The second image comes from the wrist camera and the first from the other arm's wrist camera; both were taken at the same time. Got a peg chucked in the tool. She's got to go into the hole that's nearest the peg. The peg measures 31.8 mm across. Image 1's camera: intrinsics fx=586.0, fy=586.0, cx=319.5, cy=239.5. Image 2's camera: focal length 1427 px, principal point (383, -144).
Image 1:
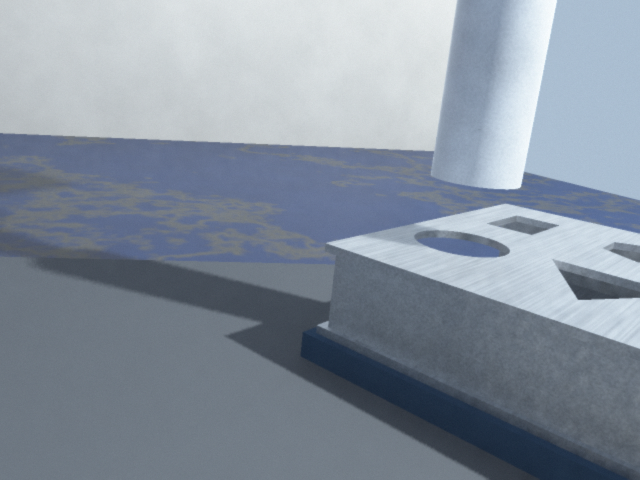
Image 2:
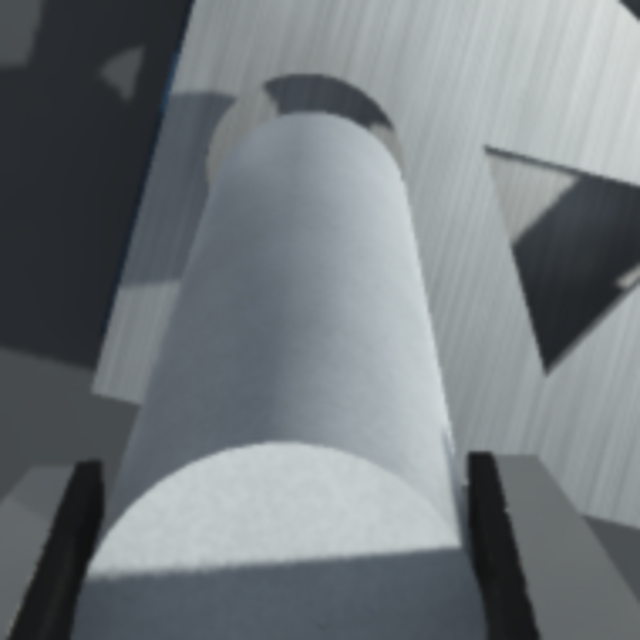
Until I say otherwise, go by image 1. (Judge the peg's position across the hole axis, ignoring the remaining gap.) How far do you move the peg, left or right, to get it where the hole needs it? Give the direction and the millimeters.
1.0 mm left
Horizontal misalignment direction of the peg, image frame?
right
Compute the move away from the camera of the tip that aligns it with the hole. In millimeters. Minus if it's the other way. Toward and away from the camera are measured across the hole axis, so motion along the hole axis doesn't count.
0.4
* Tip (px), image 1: (475, 179)
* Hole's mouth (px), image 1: (461, 242)
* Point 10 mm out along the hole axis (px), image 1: (465, 216)
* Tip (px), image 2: (308, 210)
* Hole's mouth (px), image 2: (305, 172)
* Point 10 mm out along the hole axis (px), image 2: (303, 186)
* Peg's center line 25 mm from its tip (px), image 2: (305, 259)
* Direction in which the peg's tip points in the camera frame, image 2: [-0.03, -0.03, 1.00]
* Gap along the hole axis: 24.0 mm
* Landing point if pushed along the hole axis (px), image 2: (310, 173)
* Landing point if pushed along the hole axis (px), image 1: (464, 243)
